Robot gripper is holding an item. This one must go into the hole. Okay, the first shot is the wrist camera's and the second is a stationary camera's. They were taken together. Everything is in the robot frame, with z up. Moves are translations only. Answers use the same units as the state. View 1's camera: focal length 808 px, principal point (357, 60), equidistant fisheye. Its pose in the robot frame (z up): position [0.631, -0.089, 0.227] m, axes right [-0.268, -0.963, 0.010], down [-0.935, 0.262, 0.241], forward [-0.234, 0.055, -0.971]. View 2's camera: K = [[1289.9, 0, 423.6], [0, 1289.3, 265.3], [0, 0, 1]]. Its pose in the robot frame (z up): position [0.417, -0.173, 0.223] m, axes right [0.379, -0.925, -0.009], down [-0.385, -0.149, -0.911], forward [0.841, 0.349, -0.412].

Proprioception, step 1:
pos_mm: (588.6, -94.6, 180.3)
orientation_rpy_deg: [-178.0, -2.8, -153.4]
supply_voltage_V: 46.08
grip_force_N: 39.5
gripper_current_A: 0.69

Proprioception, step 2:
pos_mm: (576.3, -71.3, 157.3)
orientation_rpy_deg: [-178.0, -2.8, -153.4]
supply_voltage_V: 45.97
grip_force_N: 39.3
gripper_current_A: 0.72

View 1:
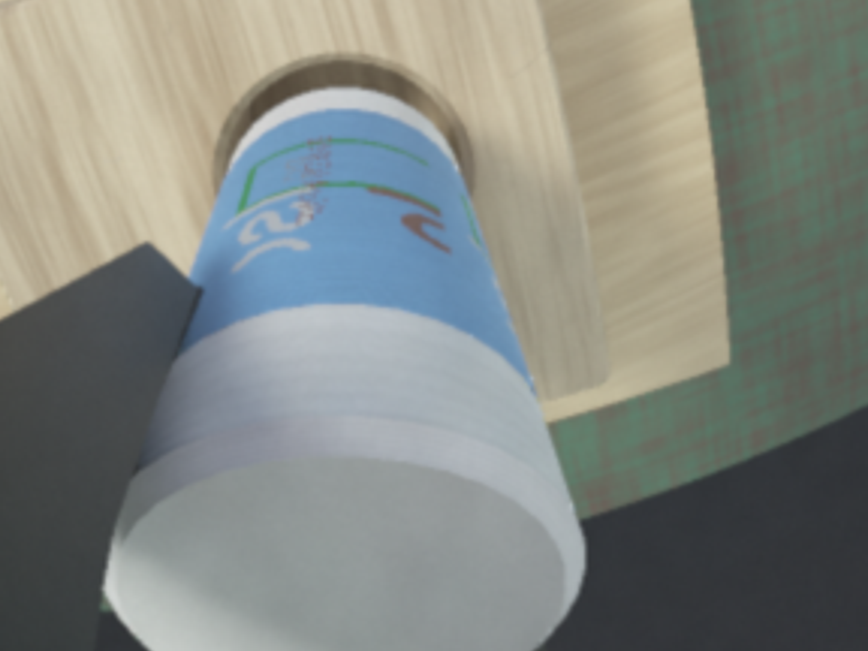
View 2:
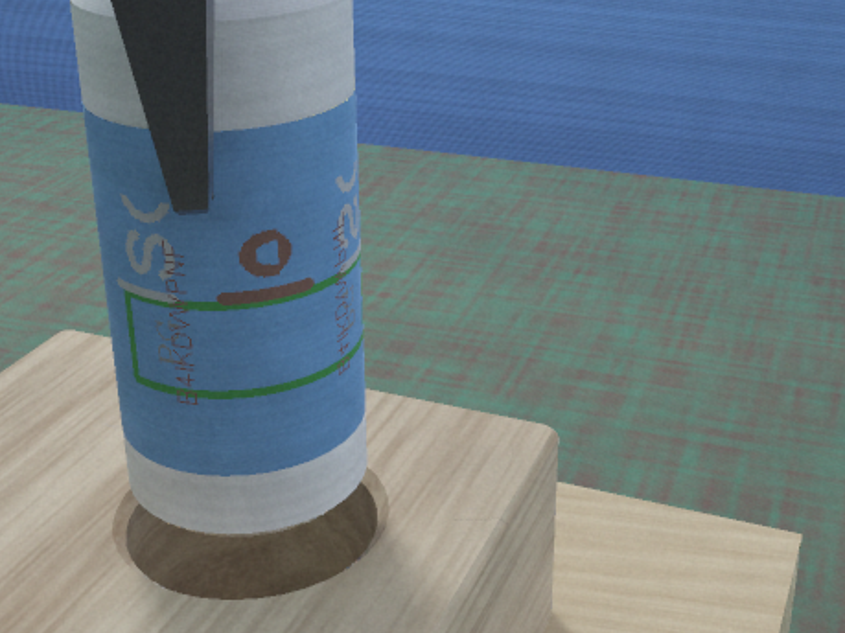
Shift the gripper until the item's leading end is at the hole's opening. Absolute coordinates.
(576.3, -71.2, 149.4)
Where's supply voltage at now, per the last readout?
45.97 V
